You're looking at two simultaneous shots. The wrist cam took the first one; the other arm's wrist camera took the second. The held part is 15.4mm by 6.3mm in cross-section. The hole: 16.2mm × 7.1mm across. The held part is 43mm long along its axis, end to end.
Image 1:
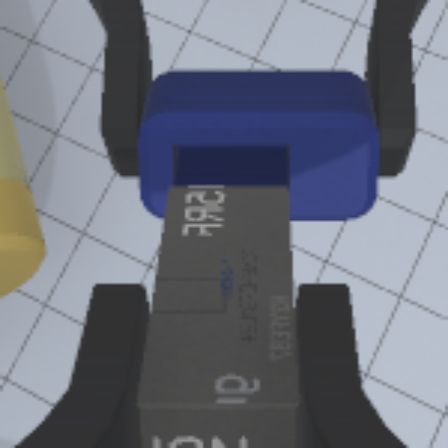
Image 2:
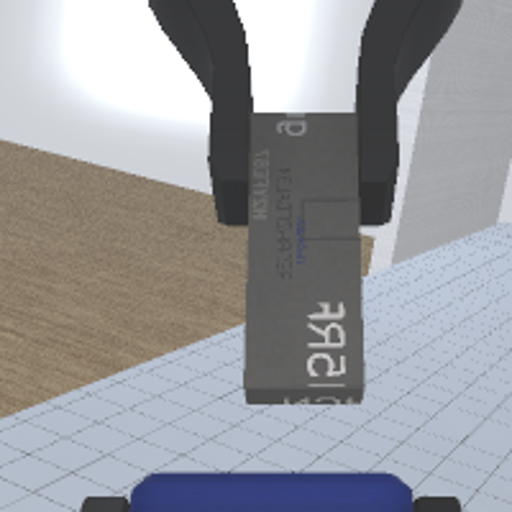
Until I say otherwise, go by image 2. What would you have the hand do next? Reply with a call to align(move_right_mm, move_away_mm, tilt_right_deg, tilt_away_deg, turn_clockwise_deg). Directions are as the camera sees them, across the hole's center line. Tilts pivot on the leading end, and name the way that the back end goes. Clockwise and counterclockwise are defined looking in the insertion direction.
align(0.0, 0.2, 0, 0, 0)
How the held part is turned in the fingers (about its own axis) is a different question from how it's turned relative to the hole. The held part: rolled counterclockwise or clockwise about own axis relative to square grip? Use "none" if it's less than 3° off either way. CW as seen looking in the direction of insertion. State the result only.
none
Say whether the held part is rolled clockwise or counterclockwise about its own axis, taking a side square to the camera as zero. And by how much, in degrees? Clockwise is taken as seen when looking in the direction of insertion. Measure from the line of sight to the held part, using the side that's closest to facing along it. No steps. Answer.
0°
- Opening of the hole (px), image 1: (231, 167)
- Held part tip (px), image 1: (229, 207)
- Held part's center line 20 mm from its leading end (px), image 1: (224, 295)
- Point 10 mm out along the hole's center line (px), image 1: (229, 203)
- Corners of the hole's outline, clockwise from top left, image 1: (172, 145), (289, 144), (289, 190), (173, 190)
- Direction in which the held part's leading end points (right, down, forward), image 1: [-0.01, -0.35, 0.94]
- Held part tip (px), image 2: (304, 396)
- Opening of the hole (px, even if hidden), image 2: (304, 485)
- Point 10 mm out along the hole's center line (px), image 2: (304, 408)
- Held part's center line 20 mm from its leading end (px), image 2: (304, 259)
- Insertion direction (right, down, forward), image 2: [0.00, 0.88, -0.47]
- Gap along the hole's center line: 11 mm
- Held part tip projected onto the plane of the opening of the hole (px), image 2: (304, 485)
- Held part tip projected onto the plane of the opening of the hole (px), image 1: (231, 166)
